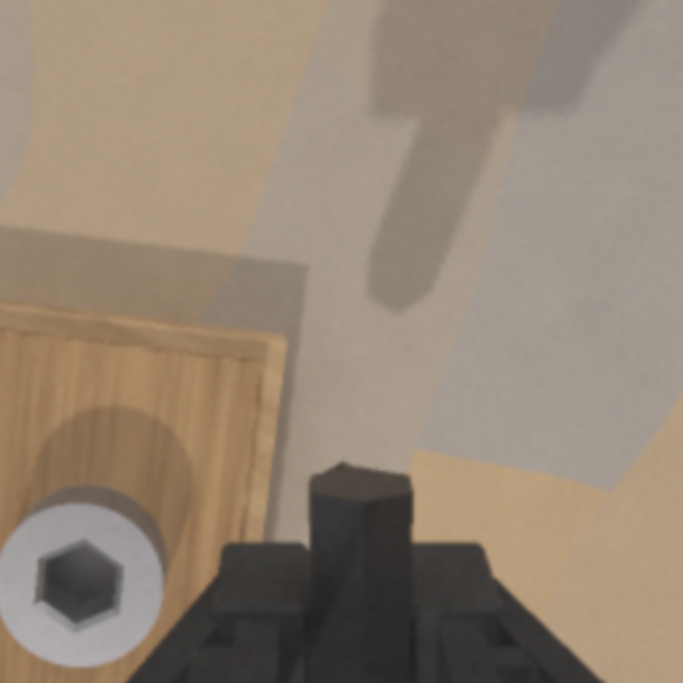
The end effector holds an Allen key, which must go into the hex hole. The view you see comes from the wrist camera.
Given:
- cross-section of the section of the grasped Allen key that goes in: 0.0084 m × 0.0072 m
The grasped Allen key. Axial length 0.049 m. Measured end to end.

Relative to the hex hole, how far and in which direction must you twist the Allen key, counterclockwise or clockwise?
Twist it 7° clockwise.
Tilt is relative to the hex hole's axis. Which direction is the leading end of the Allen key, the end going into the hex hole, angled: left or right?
right
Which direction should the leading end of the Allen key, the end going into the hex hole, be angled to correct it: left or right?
left
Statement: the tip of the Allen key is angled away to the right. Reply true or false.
true
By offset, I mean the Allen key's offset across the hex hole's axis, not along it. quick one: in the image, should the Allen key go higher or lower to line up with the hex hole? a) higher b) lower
b
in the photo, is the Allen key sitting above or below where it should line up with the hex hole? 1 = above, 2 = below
1
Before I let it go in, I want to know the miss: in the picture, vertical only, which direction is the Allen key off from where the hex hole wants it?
Up
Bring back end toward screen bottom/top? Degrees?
Toward screen top, 8°
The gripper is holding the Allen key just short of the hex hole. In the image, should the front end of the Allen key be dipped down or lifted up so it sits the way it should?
down
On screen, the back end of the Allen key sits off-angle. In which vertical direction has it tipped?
Down
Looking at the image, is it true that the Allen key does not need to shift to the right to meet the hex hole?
Yes
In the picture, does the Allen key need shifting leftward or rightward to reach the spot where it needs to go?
It needs shifting leftward.
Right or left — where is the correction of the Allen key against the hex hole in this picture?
Left
